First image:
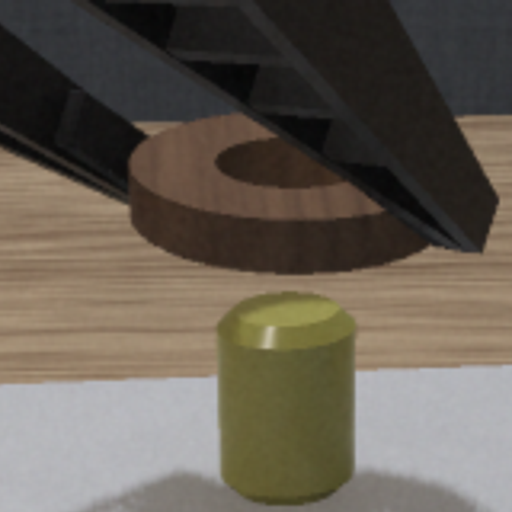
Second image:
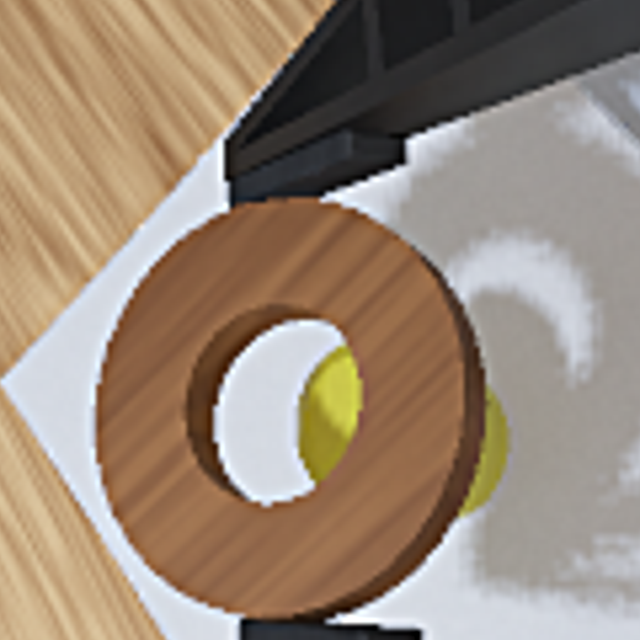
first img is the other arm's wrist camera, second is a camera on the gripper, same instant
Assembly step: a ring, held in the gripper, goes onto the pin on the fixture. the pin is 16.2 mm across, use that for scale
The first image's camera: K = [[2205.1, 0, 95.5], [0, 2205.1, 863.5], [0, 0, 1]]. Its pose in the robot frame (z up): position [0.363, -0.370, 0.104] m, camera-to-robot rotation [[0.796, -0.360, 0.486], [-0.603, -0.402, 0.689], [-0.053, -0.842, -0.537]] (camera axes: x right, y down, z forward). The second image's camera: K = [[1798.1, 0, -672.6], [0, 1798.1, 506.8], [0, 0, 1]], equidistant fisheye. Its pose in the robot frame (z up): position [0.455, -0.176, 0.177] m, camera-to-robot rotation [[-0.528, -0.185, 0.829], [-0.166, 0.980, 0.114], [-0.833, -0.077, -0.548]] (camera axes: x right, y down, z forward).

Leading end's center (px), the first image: (289, 215)
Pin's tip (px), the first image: (285, 308)
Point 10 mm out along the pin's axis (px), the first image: (285, 222)
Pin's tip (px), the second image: (361, 420)
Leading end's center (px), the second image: (299, 416)
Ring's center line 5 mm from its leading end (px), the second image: (275, 405)
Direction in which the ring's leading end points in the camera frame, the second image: [0.81, 0.15, 0.56]
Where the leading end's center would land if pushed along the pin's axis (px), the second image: (344, 429)
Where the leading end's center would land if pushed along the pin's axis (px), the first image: (289, 303)

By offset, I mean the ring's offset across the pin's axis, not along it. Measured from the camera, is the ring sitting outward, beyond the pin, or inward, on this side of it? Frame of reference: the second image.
Outward

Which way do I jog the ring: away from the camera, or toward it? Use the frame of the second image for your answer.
toward

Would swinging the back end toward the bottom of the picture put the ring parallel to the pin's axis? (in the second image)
Yes

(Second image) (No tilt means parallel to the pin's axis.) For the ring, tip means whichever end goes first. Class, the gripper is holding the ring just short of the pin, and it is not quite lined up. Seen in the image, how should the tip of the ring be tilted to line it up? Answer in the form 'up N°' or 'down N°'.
up 4°
